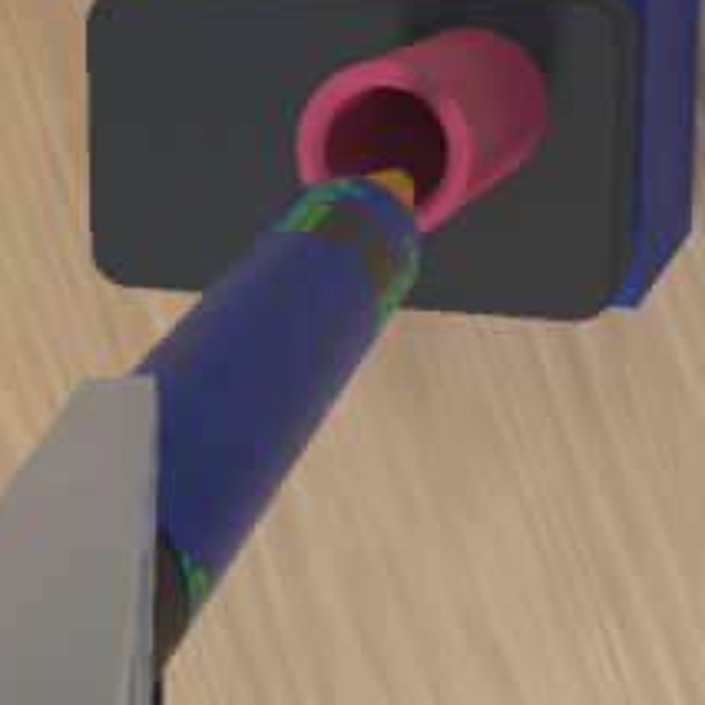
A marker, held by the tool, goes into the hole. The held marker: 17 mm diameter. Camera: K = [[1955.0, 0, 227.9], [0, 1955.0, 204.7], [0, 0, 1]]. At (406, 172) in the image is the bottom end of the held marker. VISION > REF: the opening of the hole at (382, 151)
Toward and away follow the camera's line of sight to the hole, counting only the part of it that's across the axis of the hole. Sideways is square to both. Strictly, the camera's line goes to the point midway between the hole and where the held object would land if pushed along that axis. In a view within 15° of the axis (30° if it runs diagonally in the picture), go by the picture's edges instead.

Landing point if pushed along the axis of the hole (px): (412, 169)
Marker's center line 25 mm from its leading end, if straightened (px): (351, 204)
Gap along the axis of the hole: 3 mm
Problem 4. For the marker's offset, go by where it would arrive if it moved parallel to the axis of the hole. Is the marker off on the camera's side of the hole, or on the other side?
the camera's side
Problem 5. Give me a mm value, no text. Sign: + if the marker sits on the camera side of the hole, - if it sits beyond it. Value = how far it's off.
2
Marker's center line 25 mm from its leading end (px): (365, 225)
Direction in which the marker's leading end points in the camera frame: [0.28, -0.27, 0.92]
